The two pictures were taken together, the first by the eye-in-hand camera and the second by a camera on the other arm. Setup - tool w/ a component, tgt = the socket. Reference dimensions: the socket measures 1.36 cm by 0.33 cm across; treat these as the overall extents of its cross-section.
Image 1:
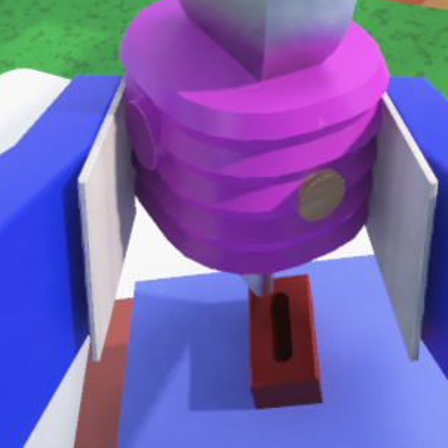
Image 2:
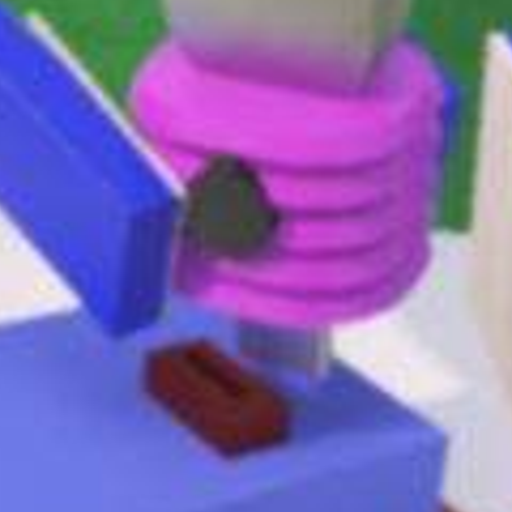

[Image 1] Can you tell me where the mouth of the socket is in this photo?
[280, 325]
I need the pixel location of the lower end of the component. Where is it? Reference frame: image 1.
[246, 271]
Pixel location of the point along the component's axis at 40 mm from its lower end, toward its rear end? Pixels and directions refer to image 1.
[251, 55]
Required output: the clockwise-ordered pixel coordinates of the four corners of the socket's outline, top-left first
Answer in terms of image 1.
[268, 293], [288, 291], [293, 360], [272, 362]
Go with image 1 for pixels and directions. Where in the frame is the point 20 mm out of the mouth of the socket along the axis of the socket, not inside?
[263, 240]
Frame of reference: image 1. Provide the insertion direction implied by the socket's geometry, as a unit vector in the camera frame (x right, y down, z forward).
[0.15, 0.73, 0.66]
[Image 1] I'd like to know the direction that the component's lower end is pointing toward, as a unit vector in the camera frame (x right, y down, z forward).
[-0.01, 0.79, 0.61]
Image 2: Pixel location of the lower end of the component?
[283, 362]
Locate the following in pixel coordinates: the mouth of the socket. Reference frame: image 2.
[217, 374]
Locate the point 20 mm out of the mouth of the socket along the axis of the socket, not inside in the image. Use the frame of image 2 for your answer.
[230, 238]
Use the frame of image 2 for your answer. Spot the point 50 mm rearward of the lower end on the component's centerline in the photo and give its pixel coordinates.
[286, 11]
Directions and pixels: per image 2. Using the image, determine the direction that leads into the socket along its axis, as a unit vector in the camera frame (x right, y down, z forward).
[-0.07, 0.92, 0.38]
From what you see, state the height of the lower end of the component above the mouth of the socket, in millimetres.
4.7 mm
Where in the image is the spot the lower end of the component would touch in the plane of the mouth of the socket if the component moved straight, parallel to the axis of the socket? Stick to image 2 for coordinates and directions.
[279, 393]
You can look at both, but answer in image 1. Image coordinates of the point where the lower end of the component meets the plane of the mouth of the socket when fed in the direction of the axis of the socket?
[250, 289]
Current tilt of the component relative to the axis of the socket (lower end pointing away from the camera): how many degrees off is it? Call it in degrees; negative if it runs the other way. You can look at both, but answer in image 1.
-3
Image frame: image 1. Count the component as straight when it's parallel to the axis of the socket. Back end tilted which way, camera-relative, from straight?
Away from the camera.
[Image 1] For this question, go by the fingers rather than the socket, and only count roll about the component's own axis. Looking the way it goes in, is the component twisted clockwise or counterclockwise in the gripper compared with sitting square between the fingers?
It's twisted counterclockwise in the gripper.
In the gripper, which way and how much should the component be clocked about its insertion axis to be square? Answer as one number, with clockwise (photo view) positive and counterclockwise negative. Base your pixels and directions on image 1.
30°
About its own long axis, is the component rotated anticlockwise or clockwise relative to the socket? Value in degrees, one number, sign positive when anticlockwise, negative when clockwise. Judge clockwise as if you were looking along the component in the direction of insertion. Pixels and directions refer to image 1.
30
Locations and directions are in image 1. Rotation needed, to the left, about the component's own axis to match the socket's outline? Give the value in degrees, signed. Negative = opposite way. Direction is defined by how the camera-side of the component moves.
30
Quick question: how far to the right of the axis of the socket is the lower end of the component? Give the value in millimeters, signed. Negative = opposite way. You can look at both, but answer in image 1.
-3.4
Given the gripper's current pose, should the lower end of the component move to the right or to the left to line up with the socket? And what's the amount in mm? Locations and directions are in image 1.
Right, 3.4 mm
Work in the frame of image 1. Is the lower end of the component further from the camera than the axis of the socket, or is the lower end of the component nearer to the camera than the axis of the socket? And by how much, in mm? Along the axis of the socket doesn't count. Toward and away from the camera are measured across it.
Further, 8.5 mm
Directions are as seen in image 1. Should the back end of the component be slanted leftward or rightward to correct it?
It should be slanted leftward.
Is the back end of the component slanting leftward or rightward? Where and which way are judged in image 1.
It slants rightward.
